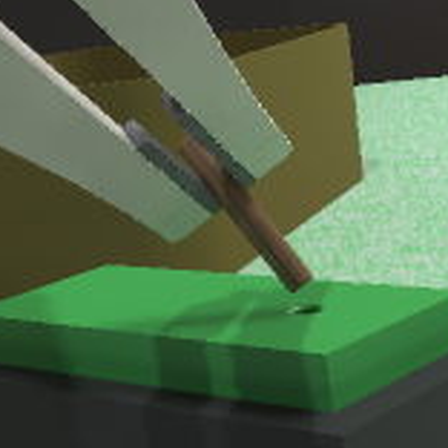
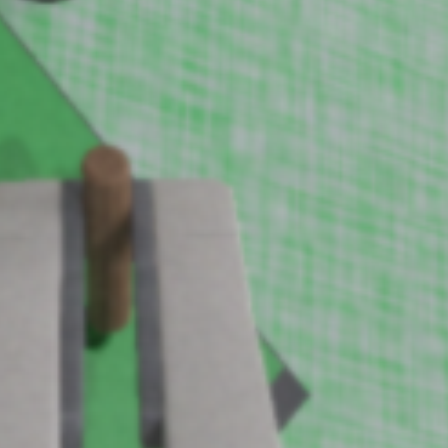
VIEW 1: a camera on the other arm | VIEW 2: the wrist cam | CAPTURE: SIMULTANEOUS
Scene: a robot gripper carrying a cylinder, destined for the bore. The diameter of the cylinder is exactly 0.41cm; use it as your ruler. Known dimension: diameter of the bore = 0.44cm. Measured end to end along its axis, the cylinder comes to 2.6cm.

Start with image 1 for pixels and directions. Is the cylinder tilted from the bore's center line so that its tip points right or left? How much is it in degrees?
31 deg right
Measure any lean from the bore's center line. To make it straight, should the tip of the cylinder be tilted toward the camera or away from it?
The tip should be tilted 11° away from the camera.
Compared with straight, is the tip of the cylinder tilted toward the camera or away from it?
The tip is tilted 11° toward the camera.
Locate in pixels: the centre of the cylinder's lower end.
x=303, y=285
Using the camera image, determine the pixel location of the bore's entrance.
x=306, y=309
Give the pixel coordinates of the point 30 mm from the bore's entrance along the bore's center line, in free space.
x=281, y=98
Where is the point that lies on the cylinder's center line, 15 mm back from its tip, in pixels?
x=237, y=201
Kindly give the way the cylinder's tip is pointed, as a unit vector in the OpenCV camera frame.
[0.61, 0.78, 0.10]
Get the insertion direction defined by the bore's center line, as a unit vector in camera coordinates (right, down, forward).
[0.10, 0.96, 0.27]
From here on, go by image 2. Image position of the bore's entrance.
x=90, y=326
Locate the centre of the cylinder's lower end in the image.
x=109, y=316
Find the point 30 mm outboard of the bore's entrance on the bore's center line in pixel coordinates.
x=273, y=230
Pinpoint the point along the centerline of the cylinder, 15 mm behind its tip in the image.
x=107, y=233
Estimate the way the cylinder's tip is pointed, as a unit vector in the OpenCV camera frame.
[0.04, 0.62, 0.79]
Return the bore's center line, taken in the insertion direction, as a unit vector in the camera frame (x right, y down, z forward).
[-0.49, 0.40, 0.78]
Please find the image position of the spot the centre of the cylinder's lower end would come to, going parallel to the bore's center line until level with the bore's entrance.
x=90, y=326
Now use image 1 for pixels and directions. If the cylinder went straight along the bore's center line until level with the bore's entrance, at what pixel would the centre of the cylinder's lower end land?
x=306, y=309
